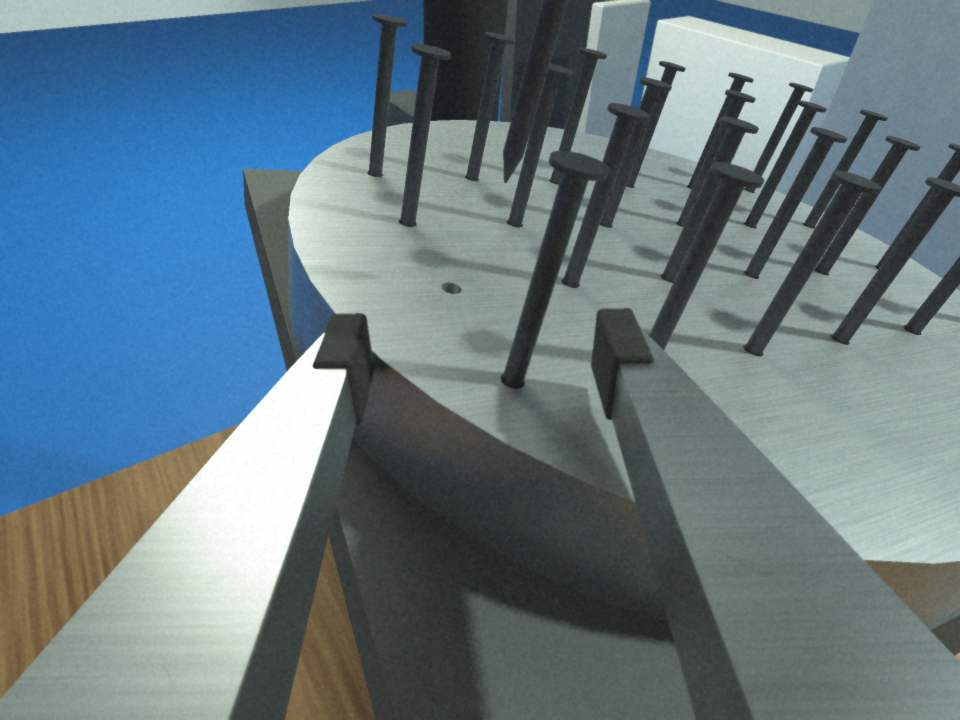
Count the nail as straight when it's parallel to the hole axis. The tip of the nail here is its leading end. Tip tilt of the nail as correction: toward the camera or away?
As correction, the tip should be tilted 6° toward the camera.
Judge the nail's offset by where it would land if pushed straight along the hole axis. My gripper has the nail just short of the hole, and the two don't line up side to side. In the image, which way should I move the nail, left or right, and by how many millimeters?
Left, 6.7 mm
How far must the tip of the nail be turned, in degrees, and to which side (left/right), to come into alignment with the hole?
2 degrees, right
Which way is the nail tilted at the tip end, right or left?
Left
